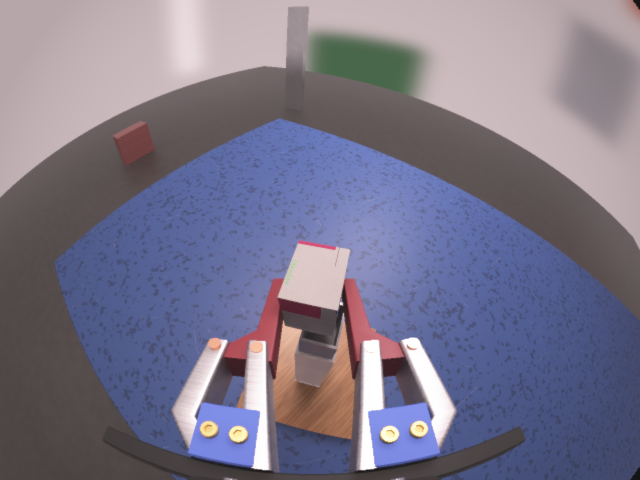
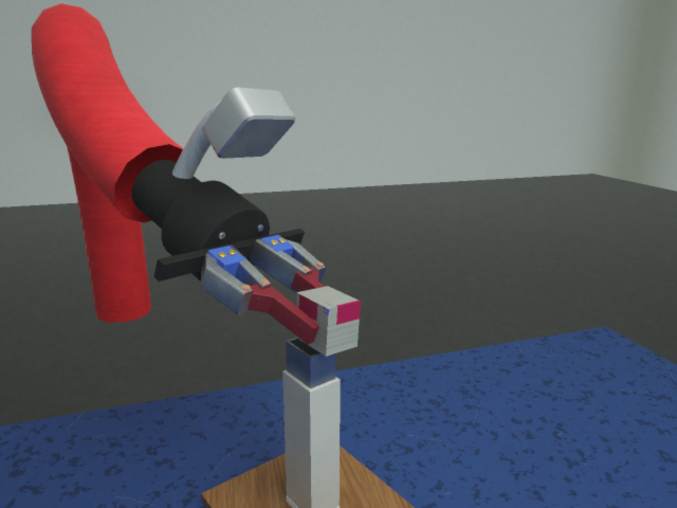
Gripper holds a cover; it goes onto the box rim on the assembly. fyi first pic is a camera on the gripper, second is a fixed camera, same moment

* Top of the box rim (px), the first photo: [324, 321]
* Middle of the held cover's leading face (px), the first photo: [316, 304]
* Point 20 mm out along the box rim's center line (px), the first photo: [328, 303]
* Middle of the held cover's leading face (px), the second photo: [325, 342]
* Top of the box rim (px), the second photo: [310, 344]
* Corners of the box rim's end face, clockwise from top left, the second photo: [285, 340], [311, 332], [336, 347], [310, 357]
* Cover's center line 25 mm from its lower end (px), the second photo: [327, 303]
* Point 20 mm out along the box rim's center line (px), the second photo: [310, 314]
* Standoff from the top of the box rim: 2.4 mm
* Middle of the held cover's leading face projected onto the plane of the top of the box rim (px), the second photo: [325, 345]
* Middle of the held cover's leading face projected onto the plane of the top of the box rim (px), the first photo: [315, 306]
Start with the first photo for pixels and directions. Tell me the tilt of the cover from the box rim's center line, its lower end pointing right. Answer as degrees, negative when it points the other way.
4
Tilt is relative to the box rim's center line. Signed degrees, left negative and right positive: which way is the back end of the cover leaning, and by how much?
-4°
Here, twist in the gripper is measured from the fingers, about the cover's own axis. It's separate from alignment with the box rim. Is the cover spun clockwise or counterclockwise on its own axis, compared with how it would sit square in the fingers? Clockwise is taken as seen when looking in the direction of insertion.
Clockwise
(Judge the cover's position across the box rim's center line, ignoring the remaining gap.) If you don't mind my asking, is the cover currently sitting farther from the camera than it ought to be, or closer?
farther
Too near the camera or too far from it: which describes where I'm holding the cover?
Too far from it.
